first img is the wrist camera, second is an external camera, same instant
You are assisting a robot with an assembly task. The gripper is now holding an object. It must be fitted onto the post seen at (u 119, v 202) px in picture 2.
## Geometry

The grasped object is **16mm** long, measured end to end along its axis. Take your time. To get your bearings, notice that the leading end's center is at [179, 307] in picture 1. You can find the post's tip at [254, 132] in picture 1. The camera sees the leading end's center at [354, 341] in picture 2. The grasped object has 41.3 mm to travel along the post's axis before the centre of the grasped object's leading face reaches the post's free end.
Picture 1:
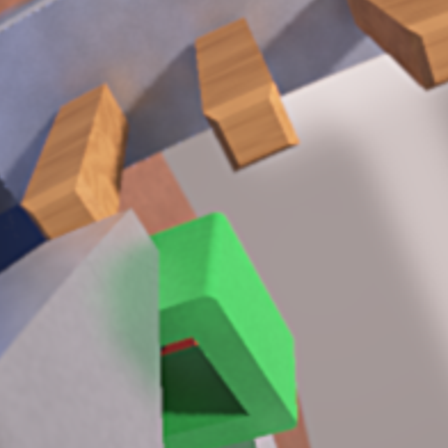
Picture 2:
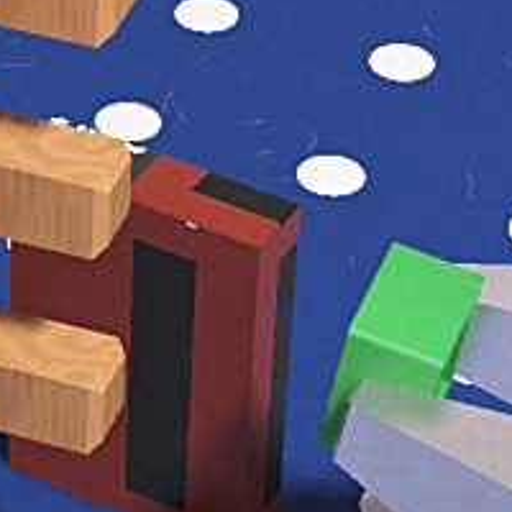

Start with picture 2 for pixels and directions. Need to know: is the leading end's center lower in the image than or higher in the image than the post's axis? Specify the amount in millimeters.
lower, 13.1 mm

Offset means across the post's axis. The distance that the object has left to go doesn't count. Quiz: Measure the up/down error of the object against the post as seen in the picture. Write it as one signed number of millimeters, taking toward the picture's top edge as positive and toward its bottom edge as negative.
-13.1 mm

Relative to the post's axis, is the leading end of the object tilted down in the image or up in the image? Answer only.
up
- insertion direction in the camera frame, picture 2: [-0.92, -0.21, 0.32]

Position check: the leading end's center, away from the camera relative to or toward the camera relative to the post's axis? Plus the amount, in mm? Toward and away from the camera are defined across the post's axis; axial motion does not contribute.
away, 12.1 mm

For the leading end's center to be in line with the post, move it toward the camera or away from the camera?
toward
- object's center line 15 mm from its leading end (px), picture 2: [440, 374]

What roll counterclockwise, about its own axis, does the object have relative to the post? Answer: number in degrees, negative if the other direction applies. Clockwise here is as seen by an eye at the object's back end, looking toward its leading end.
0
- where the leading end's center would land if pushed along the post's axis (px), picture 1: [174, 174]
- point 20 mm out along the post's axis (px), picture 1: [268, 180]
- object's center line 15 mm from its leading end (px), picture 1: [167, 387]

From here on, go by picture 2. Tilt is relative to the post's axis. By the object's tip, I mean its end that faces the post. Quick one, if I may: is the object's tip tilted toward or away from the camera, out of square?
Toward
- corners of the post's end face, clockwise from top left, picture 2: [131, 158], [129, 209], [107, 246], [109, 194]
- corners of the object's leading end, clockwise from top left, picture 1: [57, 269], [221, 208], [295, 341], [148, 383]
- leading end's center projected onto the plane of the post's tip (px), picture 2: [119, 282]
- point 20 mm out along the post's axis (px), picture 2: [234, 229]
